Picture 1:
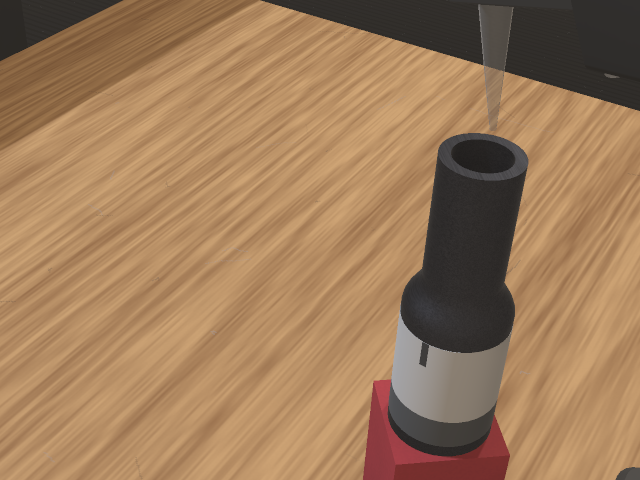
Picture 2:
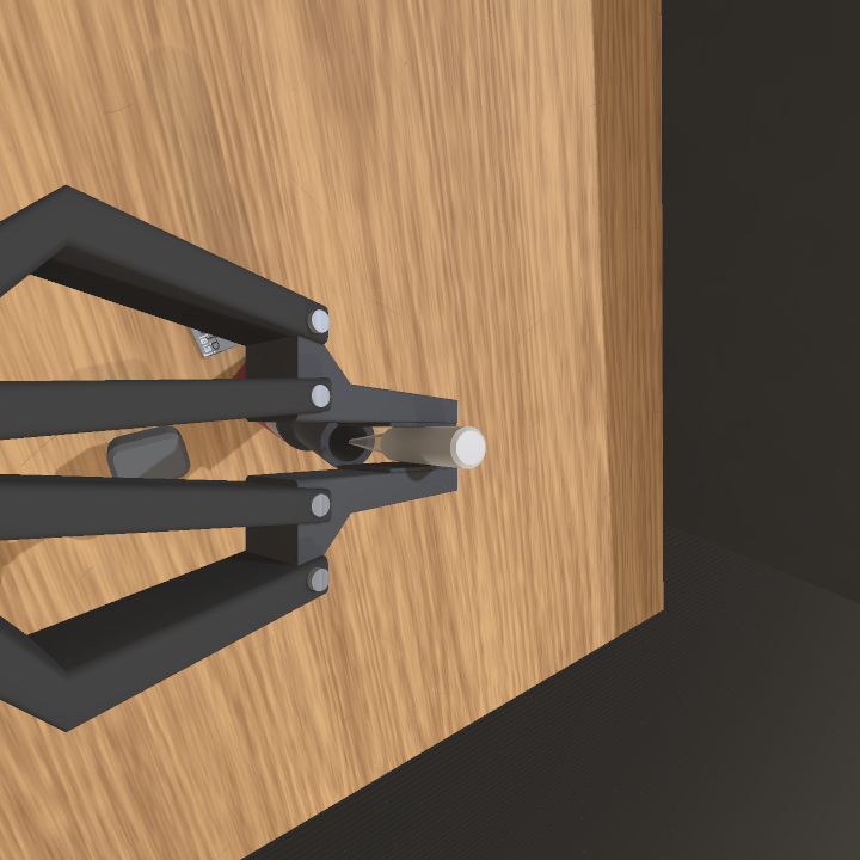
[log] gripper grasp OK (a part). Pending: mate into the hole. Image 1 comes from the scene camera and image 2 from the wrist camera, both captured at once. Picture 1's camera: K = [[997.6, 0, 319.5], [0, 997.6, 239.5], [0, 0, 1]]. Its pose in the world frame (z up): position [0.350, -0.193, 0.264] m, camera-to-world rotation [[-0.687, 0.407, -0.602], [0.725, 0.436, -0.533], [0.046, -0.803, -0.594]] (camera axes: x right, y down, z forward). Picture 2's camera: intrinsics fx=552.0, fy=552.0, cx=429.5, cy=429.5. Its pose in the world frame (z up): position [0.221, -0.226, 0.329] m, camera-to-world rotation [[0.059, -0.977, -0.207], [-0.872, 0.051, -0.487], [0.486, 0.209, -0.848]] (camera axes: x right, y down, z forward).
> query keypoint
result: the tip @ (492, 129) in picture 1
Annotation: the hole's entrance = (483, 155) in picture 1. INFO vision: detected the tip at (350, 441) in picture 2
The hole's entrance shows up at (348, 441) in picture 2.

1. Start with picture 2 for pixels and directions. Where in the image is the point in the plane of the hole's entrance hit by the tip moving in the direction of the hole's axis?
(341, 435)
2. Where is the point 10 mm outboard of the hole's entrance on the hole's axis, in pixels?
(358, 448)
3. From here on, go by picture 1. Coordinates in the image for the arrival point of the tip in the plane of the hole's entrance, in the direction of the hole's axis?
(486, 164)
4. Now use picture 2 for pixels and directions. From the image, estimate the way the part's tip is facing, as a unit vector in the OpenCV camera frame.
[-0.49, 0.00, 0.87]
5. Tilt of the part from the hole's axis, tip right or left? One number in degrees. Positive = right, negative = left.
-1.2
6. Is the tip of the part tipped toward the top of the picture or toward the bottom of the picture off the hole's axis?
Down
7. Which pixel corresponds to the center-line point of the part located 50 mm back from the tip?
(417, 445)
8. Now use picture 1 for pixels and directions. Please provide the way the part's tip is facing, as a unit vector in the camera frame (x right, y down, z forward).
[0.10, 0.70, 0.70]
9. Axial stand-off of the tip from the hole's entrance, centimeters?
0.96 cm
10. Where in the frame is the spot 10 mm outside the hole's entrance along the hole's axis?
(489, 119)
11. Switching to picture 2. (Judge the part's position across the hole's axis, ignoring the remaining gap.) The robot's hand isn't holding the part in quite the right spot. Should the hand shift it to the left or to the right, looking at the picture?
It should shift it to the right.
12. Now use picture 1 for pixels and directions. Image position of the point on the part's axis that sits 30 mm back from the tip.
(495, 16)
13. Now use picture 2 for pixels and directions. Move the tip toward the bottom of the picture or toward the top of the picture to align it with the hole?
Down
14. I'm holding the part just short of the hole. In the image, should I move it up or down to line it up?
down
